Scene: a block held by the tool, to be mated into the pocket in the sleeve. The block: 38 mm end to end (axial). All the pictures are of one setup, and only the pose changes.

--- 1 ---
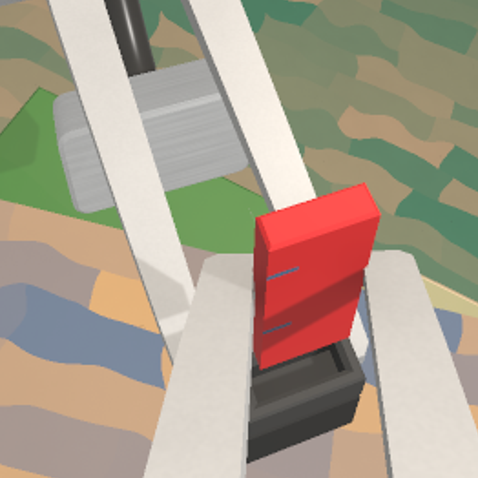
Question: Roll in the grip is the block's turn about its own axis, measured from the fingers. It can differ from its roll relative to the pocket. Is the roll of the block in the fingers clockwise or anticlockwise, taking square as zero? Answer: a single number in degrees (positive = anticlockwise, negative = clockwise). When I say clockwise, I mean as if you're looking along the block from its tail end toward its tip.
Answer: +20
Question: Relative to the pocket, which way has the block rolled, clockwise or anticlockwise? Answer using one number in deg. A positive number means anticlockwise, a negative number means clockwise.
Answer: 0
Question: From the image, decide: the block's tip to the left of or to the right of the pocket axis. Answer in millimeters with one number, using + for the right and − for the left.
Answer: 0
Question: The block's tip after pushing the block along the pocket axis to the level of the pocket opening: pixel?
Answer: [295, 367]

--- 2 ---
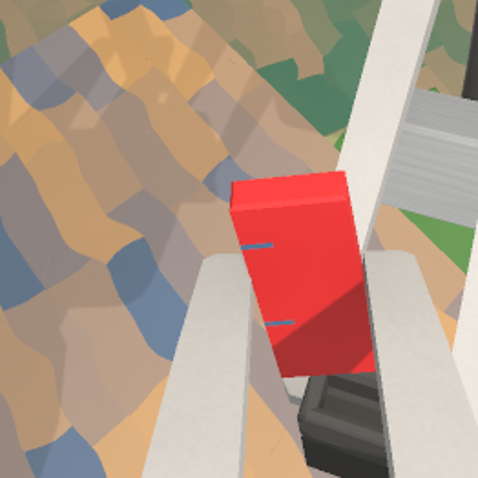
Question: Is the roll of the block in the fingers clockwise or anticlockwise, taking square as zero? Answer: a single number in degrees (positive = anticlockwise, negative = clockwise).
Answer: -1
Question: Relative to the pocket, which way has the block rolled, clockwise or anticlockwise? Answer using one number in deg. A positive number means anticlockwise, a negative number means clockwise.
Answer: +19
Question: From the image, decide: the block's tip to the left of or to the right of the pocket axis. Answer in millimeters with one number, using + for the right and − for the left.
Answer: -5
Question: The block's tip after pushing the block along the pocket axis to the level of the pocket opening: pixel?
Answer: [333, 391]
